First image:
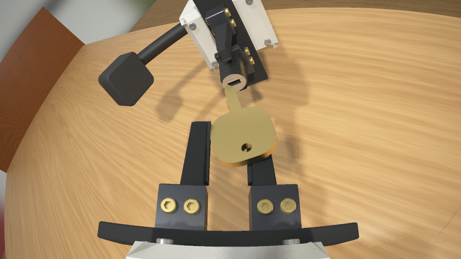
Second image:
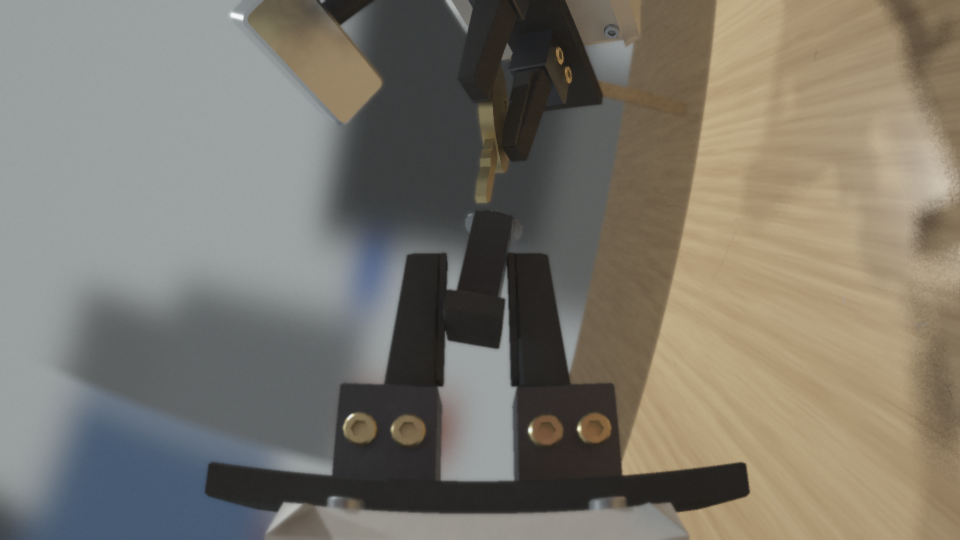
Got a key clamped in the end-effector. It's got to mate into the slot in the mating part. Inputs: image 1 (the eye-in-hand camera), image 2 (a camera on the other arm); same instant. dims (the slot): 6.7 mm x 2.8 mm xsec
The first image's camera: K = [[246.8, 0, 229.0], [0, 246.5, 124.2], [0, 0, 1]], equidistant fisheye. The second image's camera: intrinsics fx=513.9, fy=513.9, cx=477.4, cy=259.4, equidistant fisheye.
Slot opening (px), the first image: (234, 83)
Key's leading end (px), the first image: (227, 87)
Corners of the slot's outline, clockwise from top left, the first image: (227, 83), (239, 78), (241, 82), (229, 87)
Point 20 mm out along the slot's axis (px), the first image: (238, 113)
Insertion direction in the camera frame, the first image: [-0.09, -0.79, 0.60]
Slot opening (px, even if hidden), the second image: (493, 228)
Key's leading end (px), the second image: (481, 199)
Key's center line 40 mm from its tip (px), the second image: (499, 100)
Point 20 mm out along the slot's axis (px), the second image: (507, 160)
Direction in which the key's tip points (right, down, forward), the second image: [-0.13, 0.76, -0.64]
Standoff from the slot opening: 0.5 cm
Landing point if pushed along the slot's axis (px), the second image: (476, 218)
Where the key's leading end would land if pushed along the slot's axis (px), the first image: (226, 80)
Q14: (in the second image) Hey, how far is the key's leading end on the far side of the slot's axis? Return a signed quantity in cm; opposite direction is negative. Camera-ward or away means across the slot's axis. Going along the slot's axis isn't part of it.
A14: -0.2
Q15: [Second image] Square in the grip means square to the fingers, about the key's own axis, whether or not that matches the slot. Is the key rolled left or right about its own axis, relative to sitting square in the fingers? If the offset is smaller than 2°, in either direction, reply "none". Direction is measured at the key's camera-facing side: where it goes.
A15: Right
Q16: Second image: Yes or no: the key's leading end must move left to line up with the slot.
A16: No
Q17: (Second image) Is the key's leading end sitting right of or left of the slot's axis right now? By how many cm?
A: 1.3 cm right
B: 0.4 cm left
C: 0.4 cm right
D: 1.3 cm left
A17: B
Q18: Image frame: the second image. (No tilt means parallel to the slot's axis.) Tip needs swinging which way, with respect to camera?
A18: Away from the camera.
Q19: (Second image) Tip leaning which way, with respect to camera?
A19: Toward the camera.
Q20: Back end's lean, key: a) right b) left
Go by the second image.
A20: b
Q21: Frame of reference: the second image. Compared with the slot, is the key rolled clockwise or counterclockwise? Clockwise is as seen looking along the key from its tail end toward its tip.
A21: Clockwise
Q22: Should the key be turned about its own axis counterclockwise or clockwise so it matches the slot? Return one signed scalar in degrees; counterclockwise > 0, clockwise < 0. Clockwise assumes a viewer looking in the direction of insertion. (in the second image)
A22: 11
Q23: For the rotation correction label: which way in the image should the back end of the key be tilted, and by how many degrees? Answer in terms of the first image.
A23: Left, 7°
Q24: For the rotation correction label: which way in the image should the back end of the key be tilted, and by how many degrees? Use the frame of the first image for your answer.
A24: Left, 7°
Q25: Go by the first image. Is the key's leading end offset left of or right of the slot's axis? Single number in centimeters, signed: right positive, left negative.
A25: -0.4
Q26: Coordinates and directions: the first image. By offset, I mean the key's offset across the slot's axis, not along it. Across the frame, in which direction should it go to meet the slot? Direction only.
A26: right
